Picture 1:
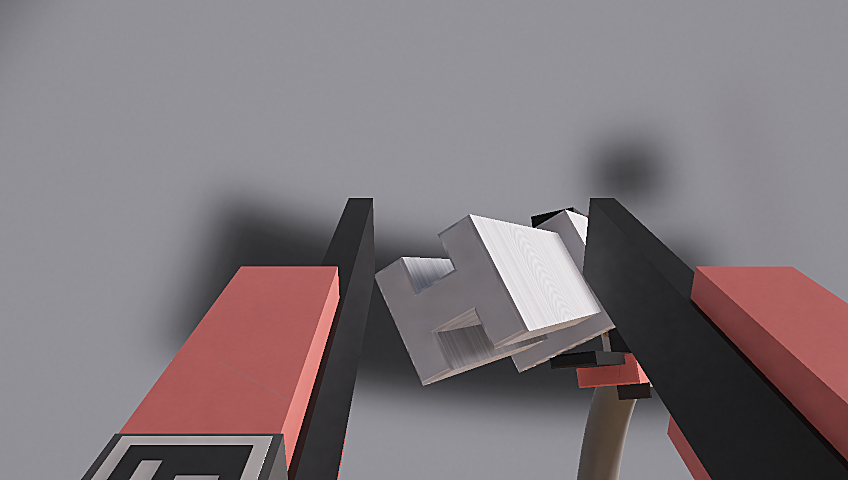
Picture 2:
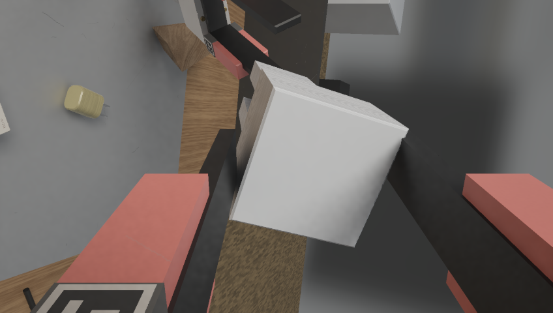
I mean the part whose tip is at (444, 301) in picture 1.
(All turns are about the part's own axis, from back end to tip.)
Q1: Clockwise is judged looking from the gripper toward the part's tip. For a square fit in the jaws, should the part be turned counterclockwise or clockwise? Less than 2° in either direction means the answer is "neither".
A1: counterclockwise

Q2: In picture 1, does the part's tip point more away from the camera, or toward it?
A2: toward

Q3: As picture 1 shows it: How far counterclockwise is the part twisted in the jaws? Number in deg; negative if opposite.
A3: 19
